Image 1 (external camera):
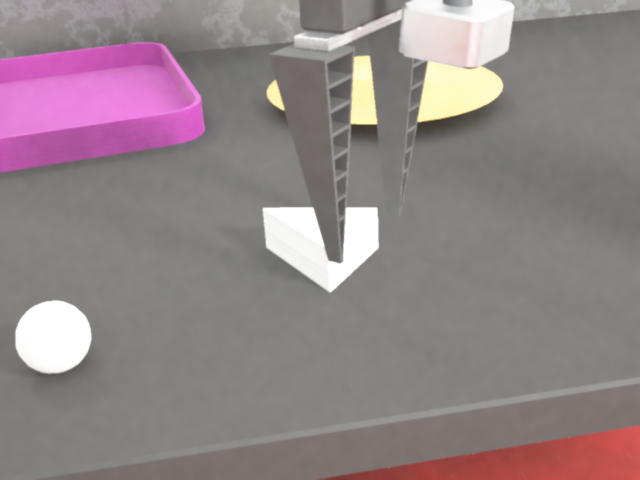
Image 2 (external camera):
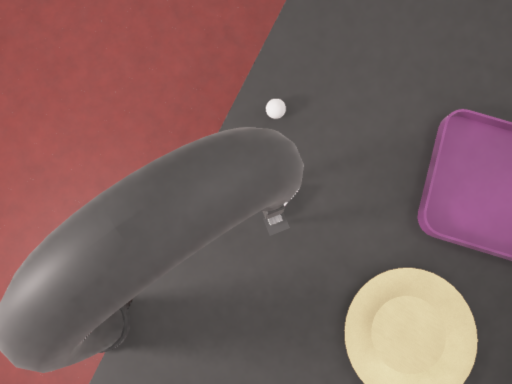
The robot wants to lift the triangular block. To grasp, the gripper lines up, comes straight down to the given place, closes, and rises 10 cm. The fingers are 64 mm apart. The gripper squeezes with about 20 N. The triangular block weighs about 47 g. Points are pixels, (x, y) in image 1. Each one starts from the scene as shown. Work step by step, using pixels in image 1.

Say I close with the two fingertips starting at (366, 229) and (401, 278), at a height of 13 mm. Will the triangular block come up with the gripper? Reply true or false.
Way in: a finger hits the triangular block at (358, 208).
Answer: false

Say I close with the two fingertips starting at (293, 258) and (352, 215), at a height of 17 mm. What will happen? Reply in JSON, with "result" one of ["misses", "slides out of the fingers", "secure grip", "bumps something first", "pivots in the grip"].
Way in: clear.
The fingers overlap it by 10 mm from their tips.
Width at the pads: 44 mm
Once gripped, the pads press on it about 25° from head-on.
Weight: about 47 g
Center of mass: (323, 241), 1 mm horizontally from the middle of where it's gripped
The pads can hold that.
Answer: {"result": "secure grip"}

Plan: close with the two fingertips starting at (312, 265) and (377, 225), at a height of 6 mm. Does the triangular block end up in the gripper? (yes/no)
Way in: a finger hits the triangular block at (304, 235).
Answer: no
